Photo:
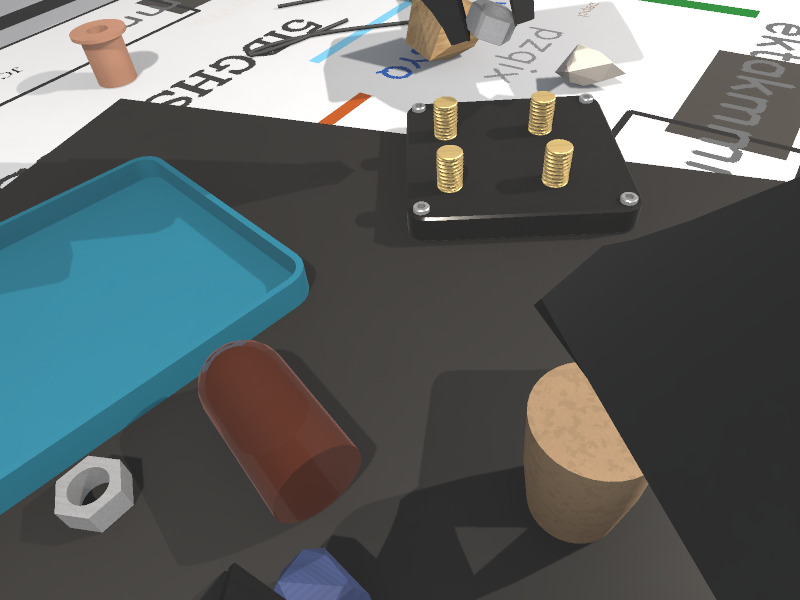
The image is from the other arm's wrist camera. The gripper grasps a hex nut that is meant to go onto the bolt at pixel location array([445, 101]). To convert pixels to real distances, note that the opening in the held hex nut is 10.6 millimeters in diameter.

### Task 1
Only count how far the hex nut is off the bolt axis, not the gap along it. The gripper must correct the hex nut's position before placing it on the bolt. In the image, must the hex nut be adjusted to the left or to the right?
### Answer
To the left
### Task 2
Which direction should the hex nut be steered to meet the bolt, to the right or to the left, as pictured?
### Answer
It should be steered to the left.
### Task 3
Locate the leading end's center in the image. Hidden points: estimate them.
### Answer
(486, 33)
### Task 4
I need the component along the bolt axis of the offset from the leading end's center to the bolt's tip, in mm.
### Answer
27
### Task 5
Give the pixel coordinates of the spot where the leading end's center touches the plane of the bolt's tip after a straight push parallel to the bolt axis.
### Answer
(483, 101)
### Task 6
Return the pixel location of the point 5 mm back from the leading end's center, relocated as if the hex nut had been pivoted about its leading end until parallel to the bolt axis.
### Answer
(487, 19)
